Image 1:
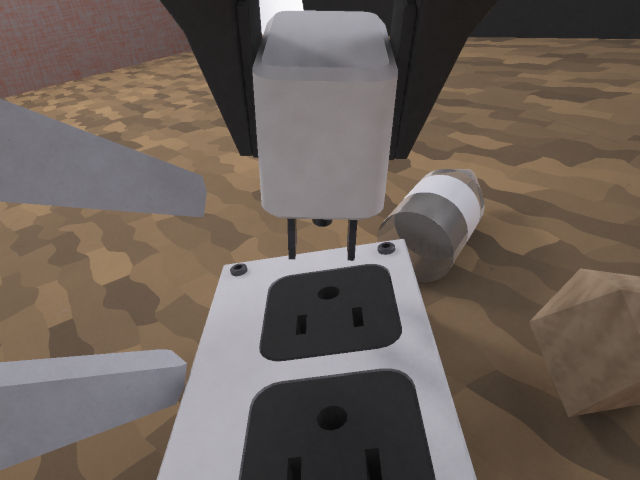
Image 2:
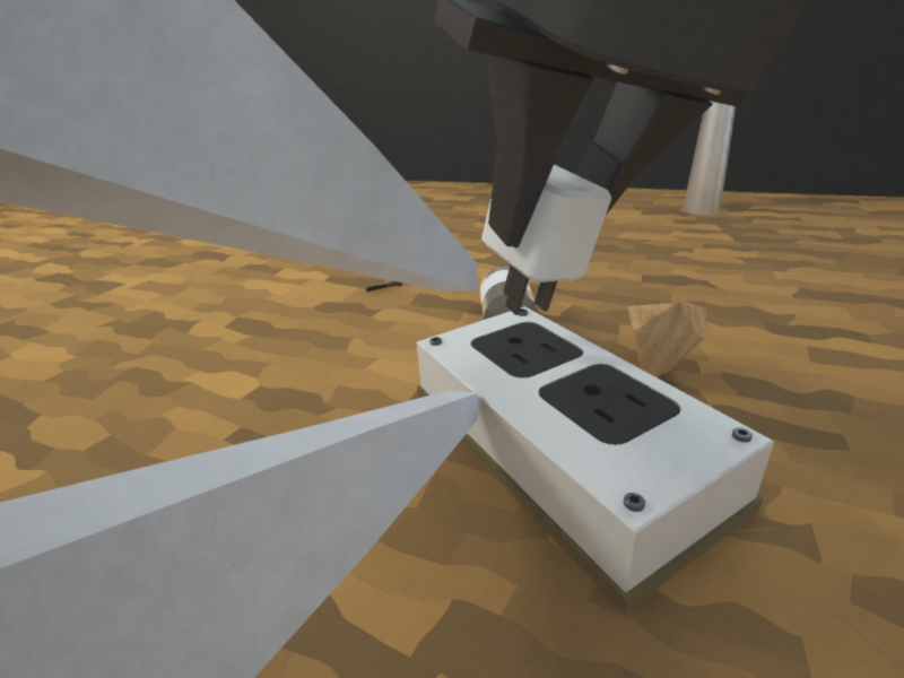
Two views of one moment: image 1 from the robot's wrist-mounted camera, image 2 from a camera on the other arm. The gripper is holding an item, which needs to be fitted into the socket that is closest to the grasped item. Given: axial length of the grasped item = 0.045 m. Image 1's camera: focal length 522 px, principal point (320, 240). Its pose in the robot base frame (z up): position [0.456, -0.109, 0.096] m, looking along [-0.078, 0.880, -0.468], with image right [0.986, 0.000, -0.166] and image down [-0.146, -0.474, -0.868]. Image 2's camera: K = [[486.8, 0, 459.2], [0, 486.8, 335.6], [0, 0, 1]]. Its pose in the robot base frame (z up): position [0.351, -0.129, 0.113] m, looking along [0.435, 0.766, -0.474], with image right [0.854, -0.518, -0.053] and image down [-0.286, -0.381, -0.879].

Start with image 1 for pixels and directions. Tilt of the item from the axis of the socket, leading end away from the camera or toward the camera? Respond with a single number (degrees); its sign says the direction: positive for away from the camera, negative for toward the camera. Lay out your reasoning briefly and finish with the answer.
If it were straight, the item would be seen about 62° from end-on
It's seen about 52° from end-on
Its back end leans 62 - 52 = 10° toward the camera, so its leading end points away from the camera
=> 10
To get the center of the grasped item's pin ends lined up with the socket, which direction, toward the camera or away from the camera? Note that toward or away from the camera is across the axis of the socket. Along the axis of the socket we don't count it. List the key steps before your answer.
Image 1: leading end at (321, 237), socket at (329, 307)
Image 2: leading end at (518, 302), socket at (525, 347)
Let g be the gap along the axis, d the offset away from image 1's camera, and s the offset to the right in image 1
s ≈ 1.4 mm
In image 1 it looks 15.7 mm out along the axis: 0.82 g + 0.58 d = 15.7
In image 2 it looks -2.8 mm across the axis (right is positive): -0.69 d + 0.73 s = -2.8
Solving: g = 15.2 mm, d = 5.5 mm
=> Toward
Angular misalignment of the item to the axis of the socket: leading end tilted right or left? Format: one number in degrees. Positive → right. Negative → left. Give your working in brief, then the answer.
Leading end at (321, 237)
30 mm back along its center line: (324, 114)
If it were straight, that would be at (297, 107)
The difference has a component of 24.3 px right
At about 5.09 px/mm, that's 24.3 / 5.09 = 4.8 mm
Its back end leans asin(4.8 / 30) = 9° that way, so its leading end points left
=> -9
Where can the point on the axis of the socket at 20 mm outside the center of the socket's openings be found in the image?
(314, 231)
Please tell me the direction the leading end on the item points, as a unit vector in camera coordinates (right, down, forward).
[-0.01, 0.78, 0.62]
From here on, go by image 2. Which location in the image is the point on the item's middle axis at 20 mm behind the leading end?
(533, 249)
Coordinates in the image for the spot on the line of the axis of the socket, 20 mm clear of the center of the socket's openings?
(526, 295)
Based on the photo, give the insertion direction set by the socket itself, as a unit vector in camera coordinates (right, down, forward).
[0.05, 0.88, 0.47]
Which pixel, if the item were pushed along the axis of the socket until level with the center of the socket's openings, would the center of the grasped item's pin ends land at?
(517, 340)
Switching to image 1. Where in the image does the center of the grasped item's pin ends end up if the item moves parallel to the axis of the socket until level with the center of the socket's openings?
(332, 292)
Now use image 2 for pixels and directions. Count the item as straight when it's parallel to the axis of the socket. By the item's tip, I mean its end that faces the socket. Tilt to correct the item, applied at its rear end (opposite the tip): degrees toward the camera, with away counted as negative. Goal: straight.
-2°
